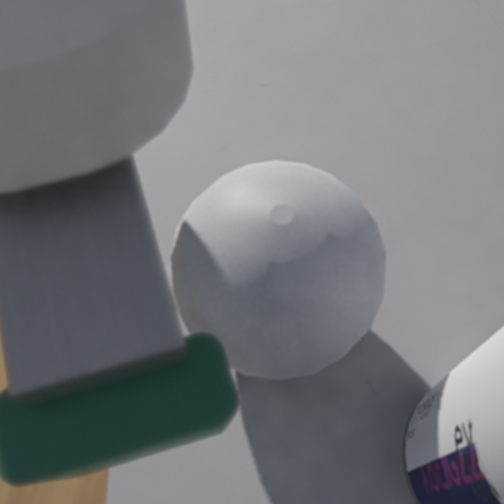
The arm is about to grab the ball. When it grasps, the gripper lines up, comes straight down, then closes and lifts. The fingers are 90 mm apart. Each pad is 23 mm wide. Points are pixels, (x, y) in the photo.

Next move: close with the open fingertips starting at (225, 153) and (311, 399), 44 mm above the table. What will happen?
It's held firmly, and lifts cleanly.
